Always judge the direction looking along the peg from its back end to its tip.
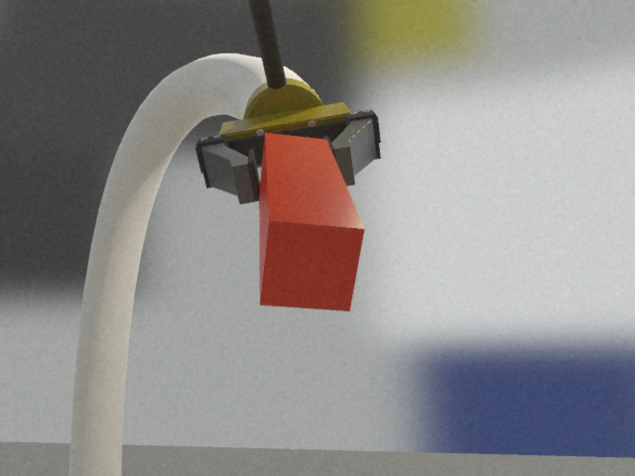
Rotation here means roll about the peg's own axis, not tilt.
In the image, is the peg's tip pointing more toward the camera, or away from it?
Toward
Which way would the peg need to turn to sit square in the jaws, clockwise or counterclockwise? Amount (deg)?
16° clockwise
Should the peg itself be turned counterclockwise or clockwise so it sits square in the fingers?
Clockwise
